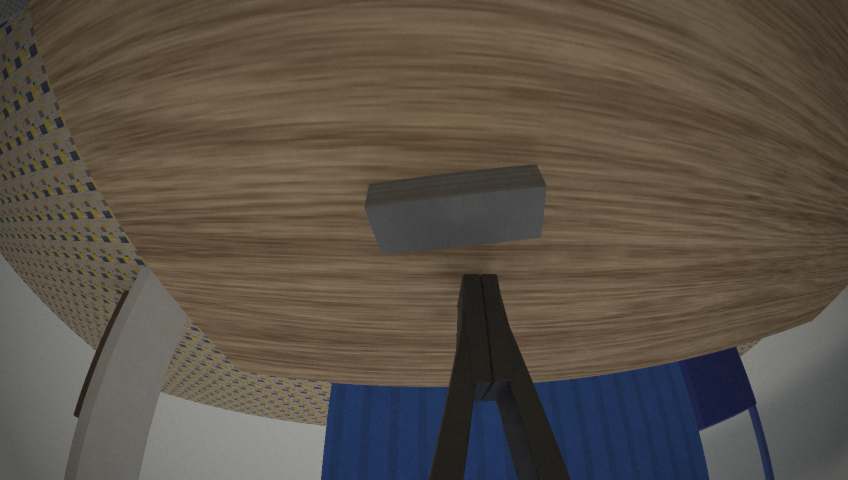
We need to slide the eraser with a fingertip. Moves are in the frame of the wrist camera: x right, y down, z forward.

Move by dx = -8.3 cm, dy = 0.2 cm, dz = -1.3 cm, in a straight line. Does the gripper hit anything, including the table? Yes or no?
No

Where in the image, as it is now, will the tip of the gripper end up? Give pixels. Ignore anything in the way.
(257, 296)

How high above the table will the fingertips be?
1.7 cm

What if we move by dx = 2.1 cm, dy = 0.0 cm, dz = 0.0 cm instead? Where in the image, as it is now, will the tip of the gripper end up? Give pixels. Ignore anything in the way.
(527, 289)
